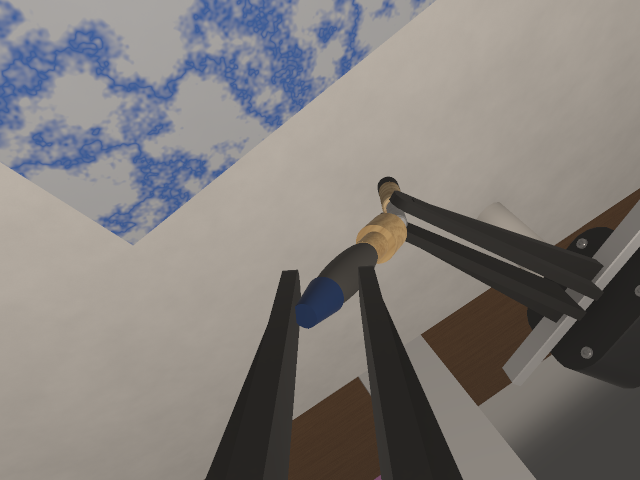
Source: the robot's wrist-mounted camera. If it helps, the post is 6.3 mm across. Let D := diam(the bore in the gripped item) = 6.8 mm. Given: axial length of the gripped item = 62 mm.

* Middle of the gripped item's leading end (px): [388, 231]
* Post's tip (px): [398, 223]
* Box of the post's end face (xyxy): [391, 216, 406, 230]
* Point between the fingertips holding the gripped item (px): [329, 280]
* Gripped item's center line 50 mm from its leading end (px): [326, 293]
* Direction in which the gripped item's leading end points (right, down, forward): [0.41, -0.32, 0.85]
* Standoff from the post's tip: 14 mm
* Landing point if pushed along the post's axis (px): [385, 218]
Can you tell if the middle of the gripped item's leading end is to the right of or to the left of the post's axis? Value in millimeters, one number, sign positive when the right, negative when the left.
-4
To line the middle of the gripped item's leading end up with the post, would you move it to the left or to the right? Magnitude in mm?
Right, 4 mm
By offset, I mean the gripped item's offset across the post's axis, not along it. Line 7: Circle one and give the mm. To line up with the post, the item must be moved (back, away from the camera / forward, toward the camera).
Back, away from the camera, 3 mm
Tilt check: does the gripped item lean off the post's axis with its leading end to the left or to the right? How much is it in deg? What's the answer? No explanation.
Right, 21°
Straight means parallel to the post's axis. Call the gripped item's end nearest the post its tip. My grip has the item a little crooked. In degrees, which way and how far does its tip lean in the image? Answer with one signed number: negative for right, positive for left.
-21°
